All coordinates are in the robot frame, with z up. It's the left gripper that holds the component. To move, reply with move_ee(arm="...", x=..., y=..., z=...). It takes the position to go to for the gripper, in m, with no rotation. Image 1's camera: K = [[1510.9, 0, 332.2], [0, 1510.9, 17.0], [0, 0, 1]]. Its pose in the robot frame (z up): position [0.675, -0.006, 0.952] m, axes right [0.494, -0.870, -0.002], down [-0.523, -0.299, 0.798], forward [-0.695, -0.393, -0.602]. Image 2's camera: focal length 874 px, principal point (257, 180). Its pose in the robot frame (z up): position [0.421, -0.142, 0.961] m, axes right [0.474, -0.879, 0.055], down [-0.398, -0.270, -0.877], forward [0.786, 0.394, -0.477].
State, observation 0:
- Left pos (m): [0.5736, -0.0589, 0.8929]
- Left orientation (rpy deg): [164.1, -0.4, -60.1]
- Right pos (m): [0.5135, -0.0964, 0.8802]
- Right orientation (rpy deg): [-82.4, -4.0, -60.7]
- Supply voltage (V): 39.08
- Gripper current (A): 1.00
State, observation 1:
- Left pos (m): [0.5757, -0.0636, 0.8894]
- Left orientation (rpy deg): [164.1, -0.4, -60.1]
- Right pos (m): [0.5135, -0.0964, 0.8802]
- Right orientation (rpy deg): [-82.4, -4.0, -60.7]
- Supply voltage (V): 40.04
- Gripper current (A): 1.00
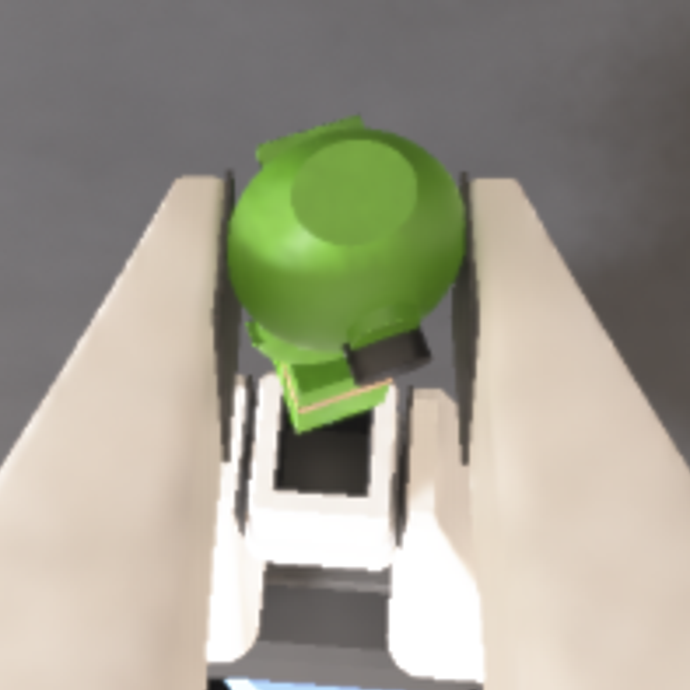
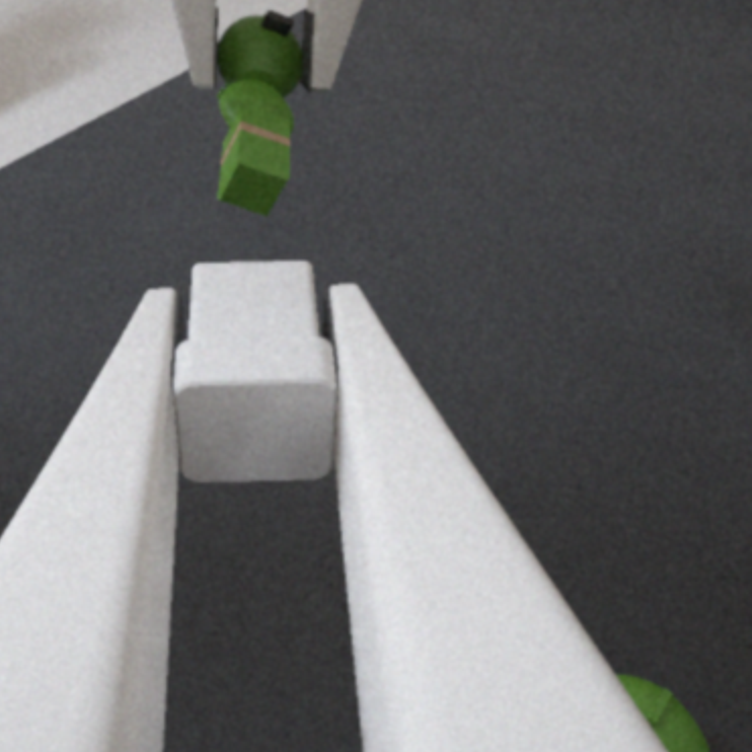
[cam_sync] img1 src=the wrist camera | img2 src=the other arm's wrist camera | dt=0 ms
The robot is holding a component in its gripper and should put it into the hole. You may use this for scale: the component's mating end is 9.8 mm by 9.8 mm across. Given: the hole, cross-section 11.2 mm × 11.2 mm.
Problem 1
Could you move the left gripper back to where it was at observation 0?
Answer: move_ee(arm="left", x=0.5736, y=-0.0589, z=0.8929)
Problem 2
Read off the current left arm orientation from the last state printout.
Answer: [164.1, -0.4, -60.1]
